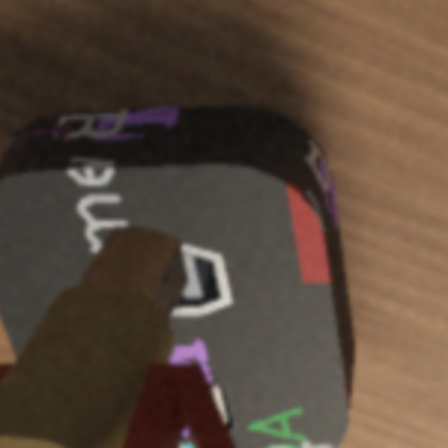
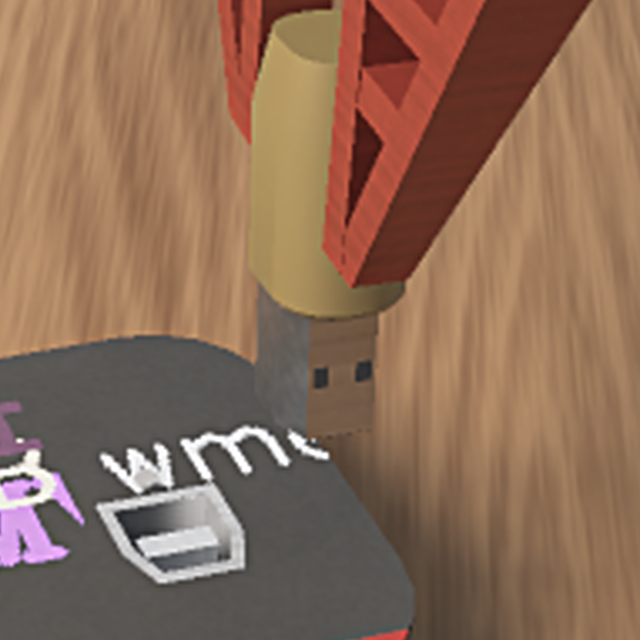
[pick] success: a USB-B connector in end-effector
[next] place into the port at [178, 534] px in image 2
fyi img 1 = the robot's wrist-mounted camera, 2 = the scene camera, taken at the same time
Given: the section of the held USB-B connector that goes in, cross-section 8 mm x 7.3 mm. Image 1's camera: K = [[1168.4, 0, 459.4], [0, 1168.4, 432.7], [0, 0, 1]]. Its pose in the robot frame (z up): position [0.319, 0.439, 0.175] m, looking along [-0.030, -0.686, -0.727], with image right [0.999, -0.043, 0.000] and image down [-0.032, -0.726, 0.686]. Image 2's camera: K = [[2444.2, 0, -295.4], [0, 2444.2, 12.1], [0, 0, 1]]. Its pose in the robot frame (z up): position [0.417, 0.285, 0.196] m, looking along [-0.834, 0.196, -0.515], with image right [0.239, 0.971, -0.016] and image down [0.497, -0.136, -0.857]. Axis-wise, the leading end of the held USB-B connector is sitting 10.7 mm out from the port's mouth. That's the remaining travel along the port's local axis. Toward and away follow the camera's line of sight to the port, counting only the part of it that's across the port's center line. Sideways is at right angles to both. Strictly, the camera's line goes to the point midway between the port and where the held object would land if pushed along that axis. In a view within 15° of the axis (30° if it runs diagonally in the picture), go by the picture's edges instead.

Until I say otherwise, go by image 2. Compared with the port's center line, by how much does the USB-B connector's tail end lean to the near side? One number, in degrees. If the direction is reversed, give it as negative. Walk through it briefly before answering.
Tip at (319, 412)
30 mm back along its center line: (333, 71)
If it were straight, that would be at (366, 96)
The difference has a component of 24.8 px to the far side
At about 7.1 px/mm, that's 24.8 / 7.1 = 3.5 mm
Its tail end leans asin(3.5 / 30) = 7° that way, so its tip points to the near side
So: -7

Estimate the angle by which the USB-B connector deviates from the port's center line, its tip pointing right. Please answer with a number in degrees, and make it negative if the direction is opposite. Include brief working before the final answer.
Tip at (319, 412)
30 mm back along its center line: (333, 71)
If it were straight, that would be at (366, 96)
The difference has a component of 35.0 px left
At about 13.95 px/mm, that's 35.0 / 13.95 = 2.5 mm
Its tail end leans asin(2.5 / 30) = 5° that way, so its tip points right
So: 5

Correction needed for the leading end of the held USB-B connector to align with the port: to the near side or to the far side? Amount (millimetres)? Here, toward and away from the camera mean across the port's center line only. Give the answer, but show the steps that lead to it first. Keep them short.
Image 2: tip at (319, 412), port at (178, 534)
Image 1: tip at (153, 256), port at (187, 280)
Let g be the gap along the axis, d the offset away from image 2's camera, and s the offset to the right in image 2
s ≈ 9.7 mm
In image 2 it looks 11.1 mm out along the axis: 0.74 g + 0.67 d - 0.02 s = 11.1
In image 1 it looks -4.2 mm across the axis (right is positive): -1.0 d + 0.09 s = -4.2
Solving: g = 10.7 mm, d = 5.1 mm
So: 5.1 mm to the near side
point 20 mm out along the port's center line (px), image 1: (156, 386)
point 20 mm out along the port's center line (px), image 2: (200, 340)
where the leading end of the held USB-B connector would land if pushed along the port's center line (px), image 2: (305, 513)
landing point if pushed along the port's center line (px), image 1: (171, 204)

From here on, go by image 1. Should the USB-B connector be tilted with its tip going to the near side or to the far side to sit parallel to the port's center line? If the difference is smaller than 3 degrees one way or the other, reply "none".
far side

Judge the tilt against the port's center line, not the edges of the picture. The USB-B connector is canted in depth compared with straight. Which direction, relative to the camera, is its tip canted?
Toward the camera

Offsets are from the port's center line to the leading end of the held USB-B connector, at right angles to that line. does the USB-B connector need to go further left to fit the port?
no

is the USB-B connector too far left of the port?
yes
